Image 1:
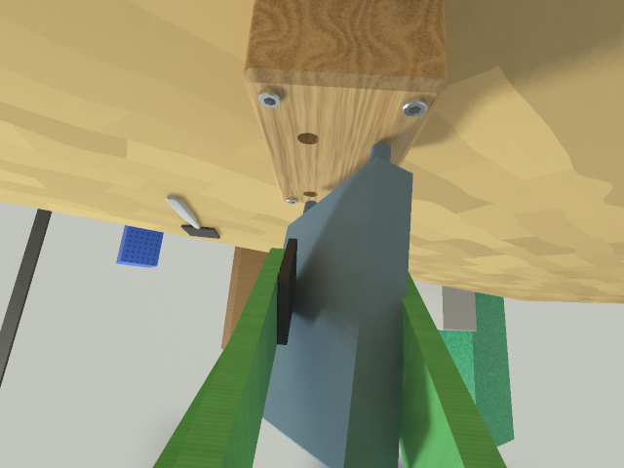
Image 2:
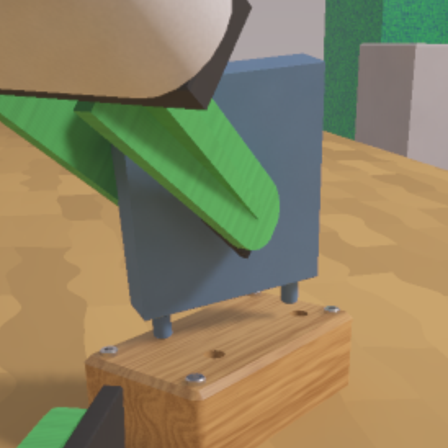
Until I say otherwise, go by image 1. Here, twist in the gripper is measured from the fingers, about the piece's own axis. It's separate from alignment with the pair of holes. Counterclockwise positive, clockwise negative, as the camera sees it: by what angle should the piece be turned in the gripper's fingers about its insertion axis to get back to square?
26°
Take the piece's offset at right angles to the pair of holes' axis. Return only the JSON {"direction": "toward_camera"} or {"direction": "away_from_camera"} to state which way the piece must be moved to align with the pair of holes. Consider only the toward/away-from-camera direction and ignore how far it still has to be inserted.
{"direction": "away_from_camera"}
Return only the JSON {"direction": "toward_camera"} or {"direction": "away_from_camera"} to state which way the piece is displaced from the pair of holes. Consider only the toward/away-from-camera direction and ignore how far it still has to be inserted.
{"direction": "toward_camera"}
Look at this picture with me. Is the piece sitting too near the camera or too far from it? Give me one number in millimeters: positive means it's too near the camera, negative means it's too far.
+1.6 mm
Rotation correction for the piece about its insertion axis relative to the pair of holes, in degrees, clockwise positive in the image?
-26
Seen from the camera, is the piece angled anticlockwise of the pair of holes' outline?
No
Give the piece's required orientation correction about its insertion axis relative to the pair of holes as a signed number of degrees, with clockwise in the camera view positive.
-26°
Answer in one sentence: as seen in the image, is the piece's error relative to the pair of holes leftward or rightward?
Its error is rightward.
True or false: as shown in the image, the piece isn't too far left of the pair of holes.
True
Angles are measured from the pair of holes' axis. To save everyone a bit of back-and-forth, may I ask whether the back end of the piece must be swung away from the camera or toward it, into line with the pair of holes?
Away
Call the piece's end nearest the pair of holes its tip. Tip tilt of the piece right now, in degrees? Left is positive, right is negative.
-5°
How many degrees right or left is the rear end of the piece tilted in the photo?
5° left.
